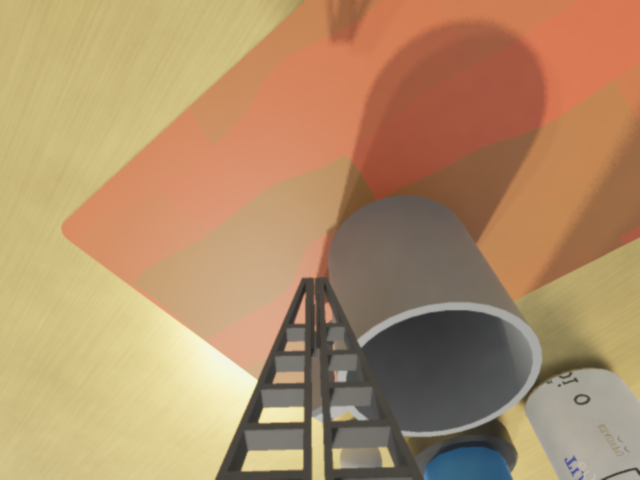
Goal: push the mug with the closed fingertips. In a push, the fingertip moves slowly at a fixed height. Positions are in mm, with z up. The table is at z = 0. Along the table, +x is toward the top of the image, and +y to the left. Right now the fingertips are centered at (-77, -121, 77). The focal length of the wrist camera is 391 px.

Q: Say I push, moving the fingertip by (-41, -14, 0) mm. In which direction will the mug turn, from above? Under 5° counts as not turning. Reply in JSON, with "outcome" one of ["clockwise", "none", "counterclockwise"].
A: {"outcome": "counterclockwise"}

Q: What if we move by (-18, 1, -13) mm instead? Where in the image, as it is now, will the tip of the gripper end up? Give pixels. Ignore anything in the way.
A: (312, 295)

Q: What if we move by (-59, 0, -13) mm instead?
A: (315, 361)
